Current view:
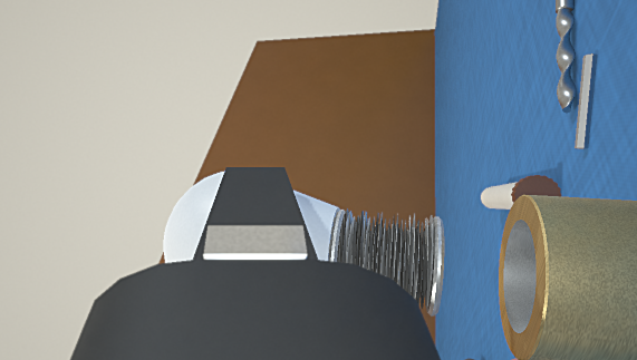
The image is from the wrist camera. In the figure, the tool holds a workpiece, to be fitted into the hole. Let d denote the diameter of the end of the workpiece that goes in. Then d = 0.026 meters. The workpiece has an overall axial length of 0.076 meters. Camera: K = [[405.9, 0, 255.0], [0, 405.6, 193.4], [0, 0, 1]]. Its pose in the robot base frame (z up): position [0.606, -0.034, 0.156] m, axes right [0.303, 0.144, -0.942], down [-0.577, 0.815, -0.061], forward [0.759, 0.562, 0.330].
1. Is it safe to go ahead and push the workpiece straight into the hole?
Yes. It's lined up and straight, so guide it straight in.
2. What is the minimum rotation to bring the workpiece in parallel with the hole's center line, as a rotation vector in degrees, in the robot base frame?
[0, 0, 0]
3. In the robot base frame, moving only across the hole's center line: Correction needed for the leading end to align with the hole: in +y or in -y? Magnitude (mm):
+y, 0.2 mm
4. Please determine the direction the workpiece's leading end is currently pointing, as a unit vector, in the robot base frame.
[0.00, 0.00, -1.00]
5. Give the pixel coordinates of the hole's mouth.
[517, 275]
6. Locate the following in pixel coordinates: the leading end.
[438, 265]
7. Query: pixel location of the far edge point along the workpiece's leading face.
[434, 265]
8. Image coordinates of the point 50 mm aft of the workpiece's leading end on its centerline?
[253, 245]
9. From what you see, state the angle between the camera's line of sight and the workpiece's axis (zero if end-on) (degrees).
84.7 degrees
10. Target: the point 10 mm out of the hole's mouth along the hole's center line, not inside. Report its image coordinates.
[471, 270]
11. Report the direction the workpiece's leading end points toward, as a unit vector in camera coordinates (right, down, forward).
[0.94, 0.06, -0.33]
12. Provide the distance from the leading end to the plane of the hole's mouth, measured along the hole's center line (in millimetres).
17.4 mm
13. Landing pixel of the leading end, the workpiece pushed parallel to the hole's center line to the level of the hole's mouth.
[518, 274]
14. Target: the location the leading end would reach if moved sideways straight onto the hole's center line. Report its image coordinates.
[438, 266]
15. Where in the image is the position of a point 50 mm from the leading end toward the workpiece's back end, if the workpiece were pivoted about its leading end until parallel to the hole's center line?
[253, 245]
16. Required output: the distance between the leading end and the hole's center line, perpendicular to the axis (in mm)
0.2 mm
